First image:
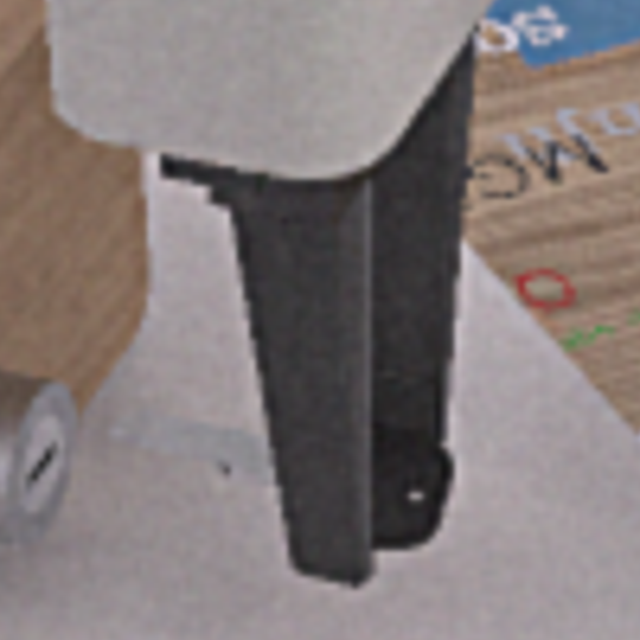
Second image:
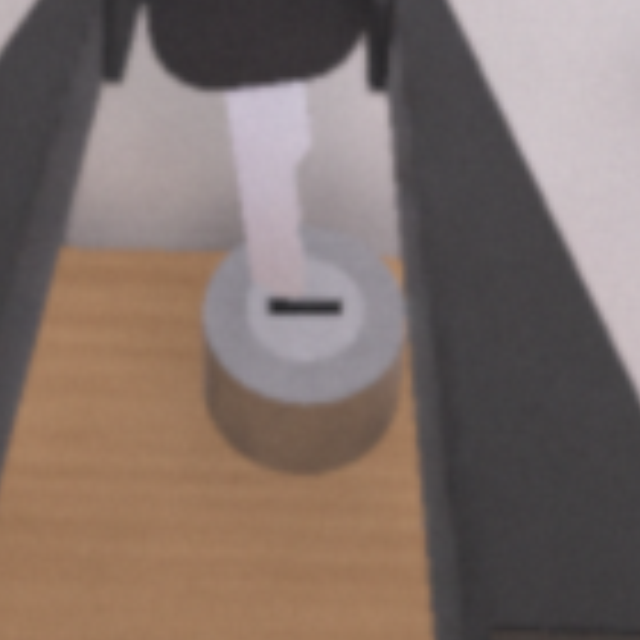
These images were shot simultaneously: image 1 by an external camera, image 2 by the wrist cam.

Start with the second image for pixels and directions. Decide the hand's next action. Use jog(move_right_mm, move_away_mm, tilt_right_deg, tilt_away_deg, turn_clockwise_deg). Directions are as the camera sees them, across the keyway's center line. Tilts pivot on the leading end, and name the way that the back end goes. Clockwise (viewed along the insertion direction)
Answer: jog(1.5, 8.5, 9, -7, 3)

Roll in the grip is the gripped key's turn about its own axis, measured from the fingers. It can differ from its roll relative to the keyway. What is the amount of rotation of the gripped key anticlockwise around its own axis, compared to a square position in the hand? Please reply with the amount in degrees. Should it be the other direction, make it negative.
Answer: 3
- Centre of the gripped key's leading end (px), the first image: [115, 428]
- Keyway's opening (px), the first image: [41, 464]
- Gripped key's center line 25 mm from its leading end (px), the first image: [278, 463]
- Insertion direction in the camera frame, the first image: [-0.93, -0.16, 0.34]
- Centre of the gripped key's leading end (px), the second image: [292, 290]
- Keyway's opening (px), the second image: [304, 307]
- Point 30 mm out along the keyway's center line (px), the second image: [313, 109]
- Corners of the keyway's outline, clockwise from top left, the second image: [267, 298], [341, 299], [342, 316], [267, 314]
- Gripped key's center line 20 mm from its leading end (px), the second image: [272, 134]
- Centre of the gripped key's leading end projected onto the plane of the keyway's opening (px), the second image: [289, 368]
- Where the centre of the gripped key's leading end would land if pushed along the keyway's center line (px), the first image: [43, 412]

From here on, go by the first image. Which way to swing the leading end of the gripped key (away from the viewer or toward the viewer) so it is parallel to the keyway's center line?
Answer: Away

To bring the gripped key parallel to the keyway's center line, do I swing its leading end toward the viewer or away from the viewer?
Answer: Away
